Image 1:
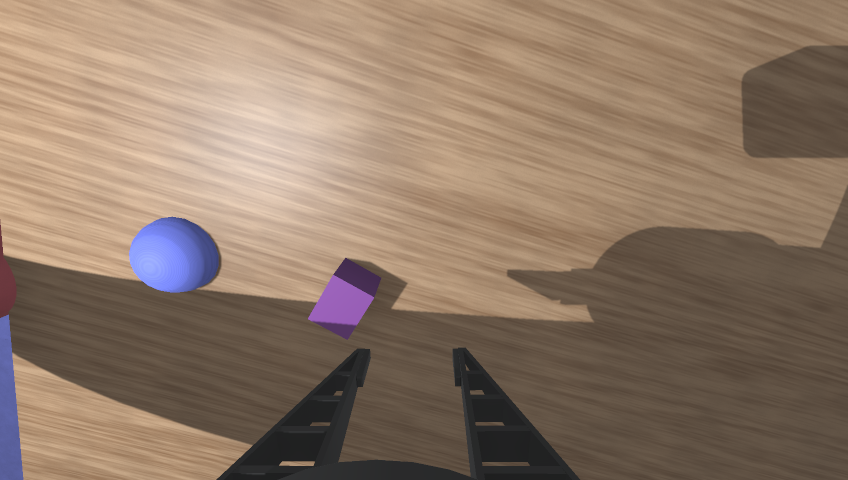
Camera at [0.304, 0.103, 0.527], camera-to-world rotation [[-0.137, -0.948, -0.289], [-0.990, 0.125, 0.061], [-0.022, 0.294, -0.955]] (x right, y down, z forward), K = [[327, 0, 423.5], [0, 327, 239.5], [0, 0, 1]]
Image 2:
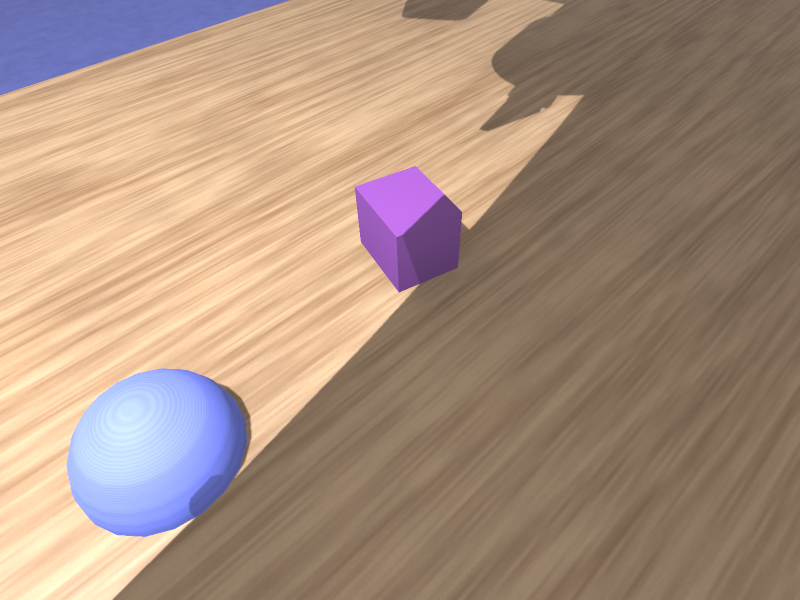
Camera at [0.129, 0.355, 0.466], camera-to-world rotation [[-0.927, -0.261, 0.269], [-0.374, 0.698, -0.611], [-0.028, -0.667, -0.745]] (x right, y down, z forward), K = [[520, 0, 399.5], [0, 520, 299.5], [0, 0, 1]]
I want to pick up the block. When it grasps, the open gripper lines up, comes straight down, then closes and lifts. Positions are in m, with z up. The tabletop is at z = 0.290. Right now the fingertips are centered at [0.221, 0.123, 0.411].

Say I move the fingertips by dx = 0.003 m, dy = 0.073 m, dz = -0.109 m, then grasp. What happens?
A finger hits the block on the way in.

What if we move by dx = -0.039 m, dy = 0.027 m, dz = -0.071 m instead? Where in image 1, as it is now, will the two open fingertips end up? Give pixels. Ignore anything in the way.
[361, 340] and [412, 339]

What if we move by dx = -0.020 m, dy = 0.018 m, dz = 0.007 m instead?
[334, 407] and [415, 407]

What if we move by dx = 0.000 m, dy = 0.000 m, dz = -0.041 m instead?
[384, 305] and [447, 304]

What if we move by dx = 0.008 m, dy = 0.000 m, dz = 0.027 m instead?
[351, 383] and [454, 382]

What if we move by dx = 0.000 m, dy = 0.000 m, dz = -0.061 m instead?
[388, 288] and [445, 288]

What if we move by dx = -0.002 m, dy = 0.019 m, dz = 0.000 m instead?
[328, 362] and [408, 361]

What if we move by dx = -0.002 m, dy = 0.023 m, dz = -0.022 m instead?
[333, 333] and [403, 332]

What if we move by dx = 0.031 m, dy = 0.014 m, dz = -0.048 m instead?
[350, 249] and [413, 248]
